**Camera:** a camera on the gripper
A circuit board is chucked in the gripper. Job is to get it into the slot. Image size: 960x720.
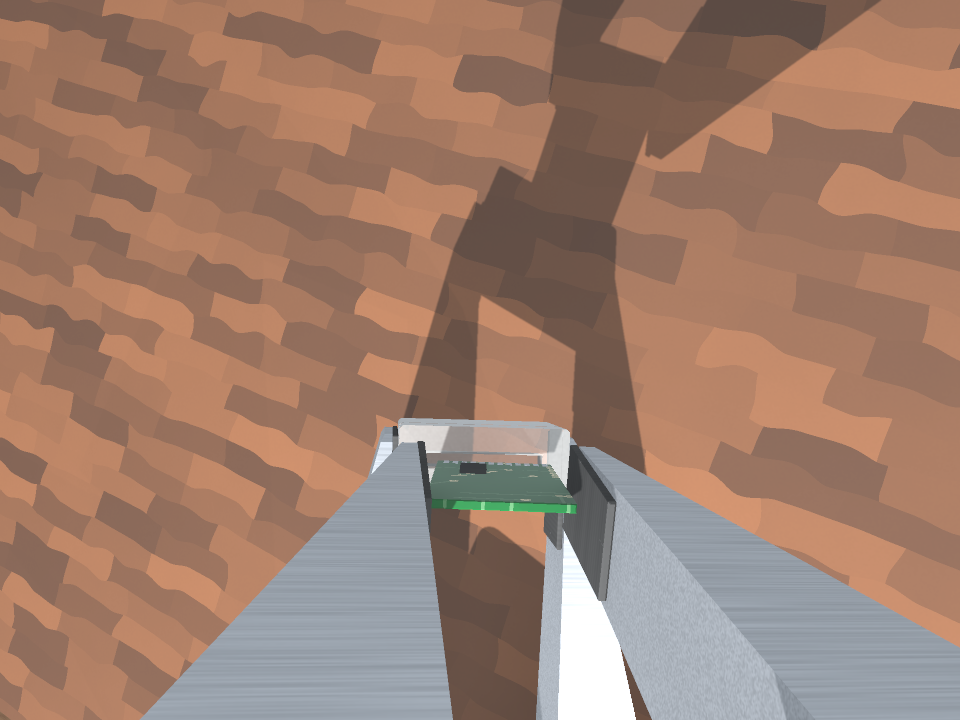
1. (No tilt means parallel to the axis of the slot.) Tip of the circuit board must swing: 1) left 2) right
1
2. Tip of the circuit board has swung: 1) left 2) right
2
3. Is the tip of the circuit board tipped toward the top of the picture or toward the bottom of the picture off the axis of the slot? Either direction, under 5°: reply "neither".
neither
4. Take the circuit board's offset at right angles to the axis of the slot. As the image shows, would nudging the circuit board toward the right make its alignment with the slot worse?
Yes
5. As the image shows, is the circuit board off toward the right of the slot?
Yes
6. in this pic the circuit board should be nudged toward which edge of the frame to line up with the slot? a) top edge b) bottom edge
a
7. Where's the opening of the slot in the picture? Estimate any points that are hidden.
(484, 461)
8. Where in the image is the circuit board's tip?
(493, 465)
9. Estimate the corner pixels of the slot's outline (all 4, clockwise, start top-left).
(426, 453), (542, 455), (542, 468), (425, 466)
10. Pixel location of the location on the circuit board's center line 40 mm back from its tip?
(499, 497)
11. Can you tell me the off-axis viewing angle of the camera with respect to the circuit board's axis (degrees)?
8°
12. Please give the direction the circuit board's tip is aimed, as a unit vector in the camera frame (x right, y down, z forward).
[-0.01, -0.01, 1.00]
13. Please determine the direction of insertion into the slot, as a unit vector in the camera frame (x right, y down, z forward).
[-0.12, 0.00, 0.99]
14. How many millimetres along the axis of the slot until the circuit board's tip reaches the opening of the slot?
Can't tell exactly when looking along the axis: roughly 0 to 17 mm. A look from the side would settle it.
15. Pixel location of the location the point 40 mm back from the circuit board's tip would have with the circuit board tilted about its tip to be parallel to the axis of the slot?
(524, 494)
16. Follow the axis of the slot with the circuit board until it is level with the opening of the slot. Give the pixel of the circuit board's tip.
(492, 464)
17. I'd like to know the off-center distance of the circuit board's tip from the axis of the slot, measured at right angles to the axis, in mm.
2.0 mm
